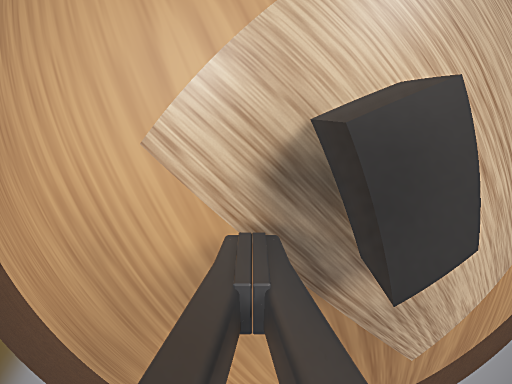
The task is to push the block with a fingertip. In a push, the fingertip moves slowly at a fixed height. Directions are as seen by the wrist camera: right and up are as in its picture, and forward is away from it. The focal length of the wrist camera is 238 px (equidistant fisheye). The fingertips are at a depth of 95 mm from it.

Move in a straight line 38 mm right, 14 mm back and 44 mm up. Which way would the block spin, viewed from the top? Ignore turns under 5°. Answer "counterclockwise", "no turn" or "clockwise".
clockwise

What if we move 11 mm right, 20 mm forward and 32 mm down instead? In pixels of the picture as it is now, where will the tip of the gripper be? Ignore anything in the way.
[273, 303]

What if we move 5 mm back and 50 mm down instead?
[252, 360]

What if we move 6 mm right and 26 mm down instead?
[266, 311]

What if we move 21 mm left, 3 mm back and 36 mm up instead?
[198, 167]
